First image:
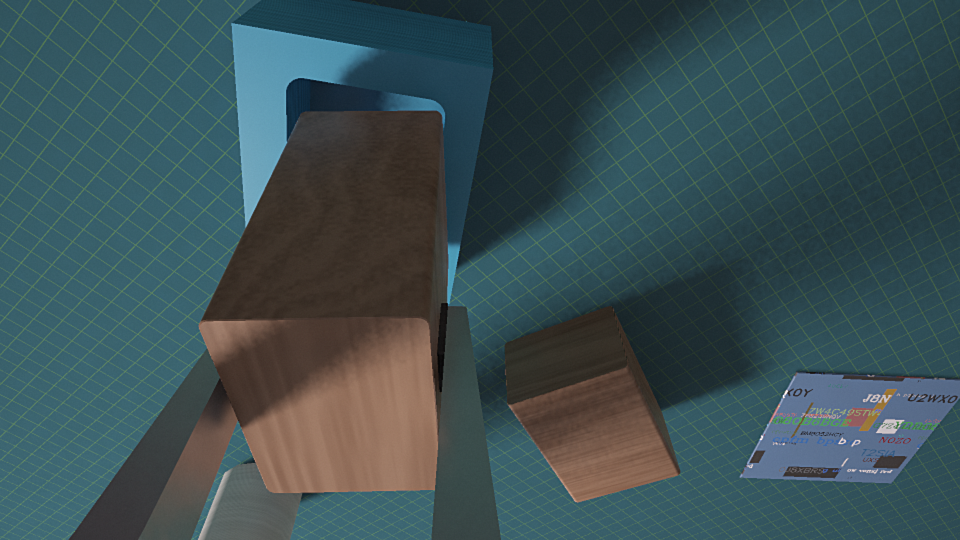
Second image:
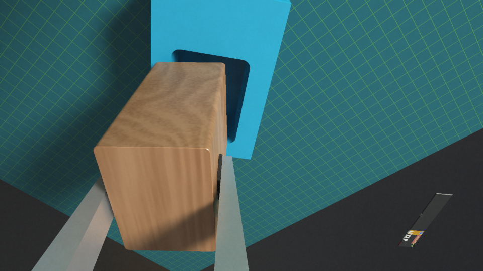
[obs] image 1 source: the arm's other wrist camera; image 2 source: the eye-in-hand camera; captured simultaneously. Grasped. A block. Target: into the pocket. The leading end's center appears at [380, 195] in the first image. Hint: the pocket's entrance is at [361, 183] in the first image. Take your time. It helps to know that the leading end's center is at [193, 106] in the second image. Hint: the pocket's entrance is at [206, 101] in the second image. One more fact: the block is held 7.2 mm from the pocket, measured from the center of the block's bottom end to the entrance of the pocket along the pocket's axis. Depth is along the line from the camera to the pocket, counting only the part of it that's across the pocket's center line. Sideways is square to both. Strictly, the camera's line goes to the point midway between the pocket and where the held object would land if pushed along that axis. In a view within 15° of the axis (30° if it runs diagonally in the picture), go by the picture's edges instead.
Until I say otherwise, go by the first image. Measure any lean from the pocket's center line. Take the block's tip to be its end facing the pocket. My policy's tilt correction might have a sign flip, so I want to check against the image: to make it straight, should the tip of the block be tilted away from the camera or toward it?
The tip should be tilted away from the camera.
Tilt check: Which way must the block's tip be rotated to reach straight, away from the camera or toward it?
The tip must be rotated 2° away from the camera.
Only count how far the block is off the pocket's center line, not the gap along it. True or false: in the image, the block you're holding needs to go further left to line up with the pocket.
True
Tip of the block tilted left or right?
Left
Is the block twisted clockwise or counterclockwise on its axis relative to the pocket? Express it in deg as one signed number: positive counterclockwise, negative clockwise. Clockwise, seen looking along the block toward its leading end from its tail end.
10
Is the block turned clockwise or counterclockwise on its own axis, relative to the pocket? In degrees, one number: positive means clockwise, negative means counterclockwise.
-10
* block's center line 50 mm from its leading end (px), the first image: [361, 296]
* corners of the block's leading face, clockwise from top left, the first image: [298, 111], [442, 109], [448, 264], [330, 266]
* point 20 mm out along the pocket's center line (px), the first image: [351, 214]
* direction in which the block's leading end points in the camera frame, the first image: [-0.02, -0.64, 0.77]
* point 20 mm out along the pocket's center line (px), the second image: [203, 117]
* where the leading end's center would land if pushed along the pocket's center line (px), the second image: [195, 100]
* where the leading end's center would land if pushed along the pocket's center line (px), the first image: [383, 184]
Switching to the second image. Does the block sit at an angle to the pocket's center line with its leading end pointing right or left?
right
